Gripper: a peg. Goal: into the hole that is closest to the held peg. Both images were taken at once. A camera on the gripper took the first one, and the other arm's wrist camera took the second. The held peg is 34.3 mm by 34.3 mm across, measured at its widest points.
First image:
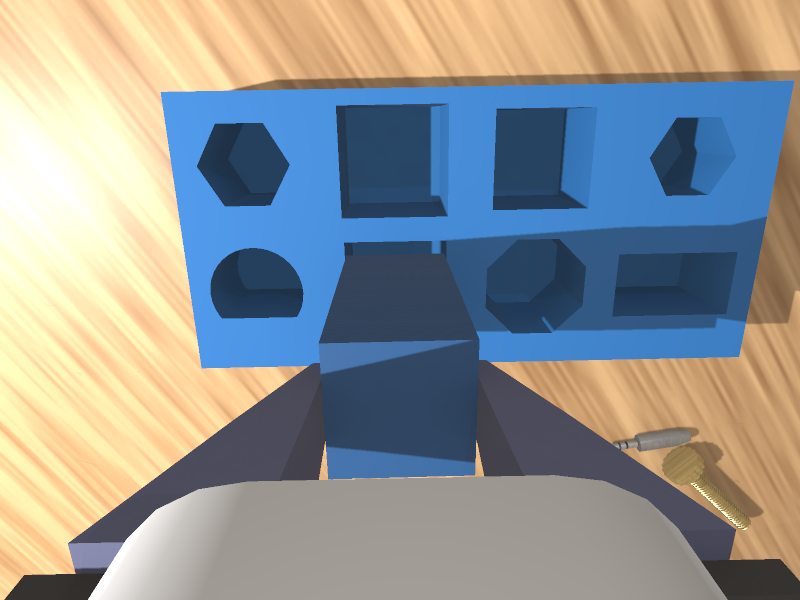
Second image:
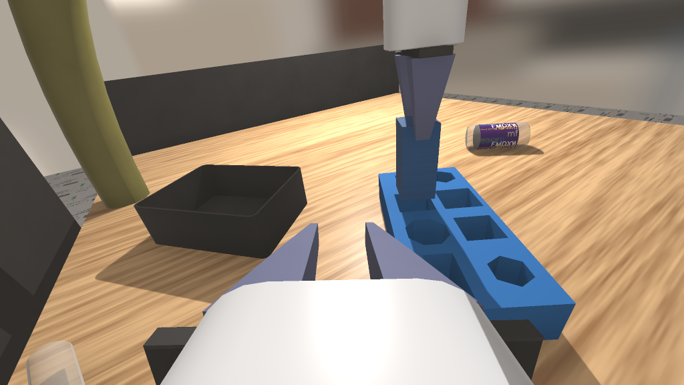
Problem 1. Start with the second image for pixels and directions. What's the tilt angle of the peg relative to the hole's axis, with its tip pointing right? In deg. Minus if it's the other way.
0
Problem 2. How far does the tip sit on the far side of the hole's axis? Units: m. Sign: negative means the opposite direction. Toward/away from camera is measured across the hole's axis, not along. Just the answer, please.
+0.0001
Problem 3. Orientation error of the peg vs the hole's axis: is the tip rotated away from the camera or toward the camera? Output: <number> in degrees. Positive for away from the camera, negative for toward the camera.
0
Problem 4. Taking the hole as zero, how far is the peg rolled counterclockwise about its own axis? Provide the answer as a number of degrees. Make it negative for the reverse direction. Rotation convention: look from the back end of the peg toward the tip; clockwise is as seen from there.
0
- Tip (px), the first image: [396, 300]
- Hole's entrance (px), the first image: [396, 290]
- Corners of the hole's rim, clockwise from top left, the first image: [344, 242], [446, 240], [445, 335], [348, 337]
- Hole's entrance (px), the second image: [414, 201]
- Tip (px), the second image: [414, 191]
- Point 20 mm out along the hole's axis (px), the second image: [414, 185]
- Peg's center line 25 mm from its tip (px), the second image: [415, 171]
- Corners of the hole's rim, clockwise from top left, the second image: [394, 194], [426, 191], [436, 209], [400, 212]
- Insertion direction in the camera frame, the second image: [0.10, 0.87, 0.49]
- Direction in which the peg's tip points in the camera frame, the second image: [0.10, 0.86, 0.49]
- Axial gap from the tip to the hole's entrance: 0.0124 m
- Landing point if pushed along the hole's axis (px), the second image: [414, 201]
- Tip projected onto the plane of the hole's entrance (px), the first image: [396, 290]
